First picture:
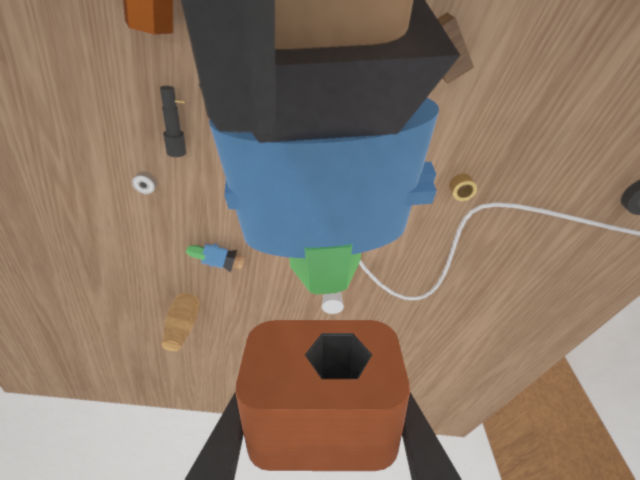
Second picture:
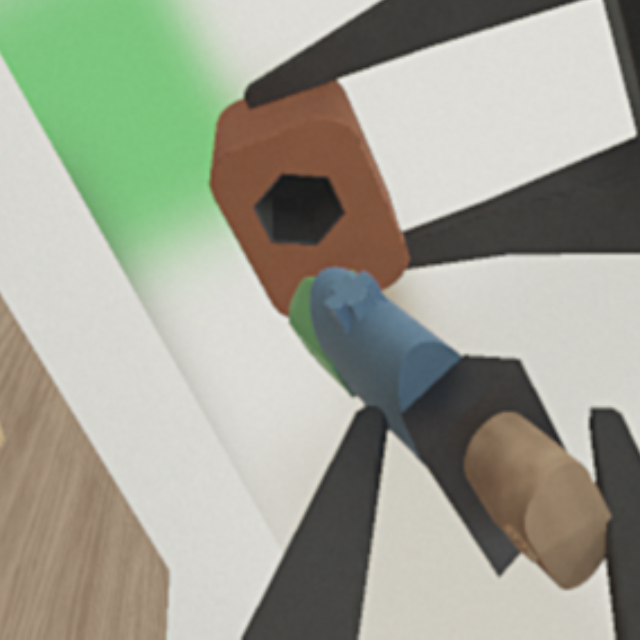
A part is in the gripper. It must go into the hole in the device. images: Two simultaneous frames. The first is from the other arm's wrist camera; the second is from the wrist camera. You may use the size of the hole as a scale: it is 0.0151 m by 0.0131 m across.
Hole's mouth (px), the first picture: (338, 354)
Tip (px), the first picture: (325, 280)
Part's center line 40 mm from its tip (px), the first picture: (325, 109)
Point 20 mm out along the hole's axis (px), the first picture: (340, 288)
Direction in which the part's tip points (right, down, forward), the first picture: [0.01, 0.60, 0.80]
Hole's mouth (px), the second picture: (299, 210)
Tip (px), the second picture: (313, 296)
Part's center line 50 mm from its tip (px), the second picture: (514, 475)
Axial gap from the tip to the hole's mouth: 21.9 mm
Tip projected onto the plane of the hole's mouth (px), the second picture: (306, 224)
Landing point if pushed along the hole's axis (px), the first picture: (325, 354)
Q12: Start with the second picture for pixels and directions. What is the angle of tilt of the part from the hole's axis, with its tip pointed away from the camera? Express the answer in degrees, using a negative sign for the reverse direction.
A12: +7
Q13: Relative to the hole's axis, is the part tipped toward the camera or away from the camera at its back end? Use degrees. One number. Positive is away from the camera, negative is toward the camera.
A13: -7
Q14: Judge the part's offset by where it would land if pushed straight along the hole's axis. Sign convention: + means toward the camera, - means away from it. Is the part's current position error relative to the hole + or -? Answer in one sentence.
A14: The error is -.
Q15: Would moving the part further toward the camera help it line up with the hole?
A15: Yes
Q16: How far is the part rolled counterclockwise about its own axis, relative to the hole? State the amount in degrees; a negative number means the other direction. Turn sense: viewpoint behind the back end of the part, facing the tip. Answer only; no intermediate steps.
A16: +5
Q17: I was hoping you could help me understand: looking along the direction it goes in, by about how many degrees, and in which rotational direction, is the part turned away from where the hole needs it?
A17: 5° counterclockwise
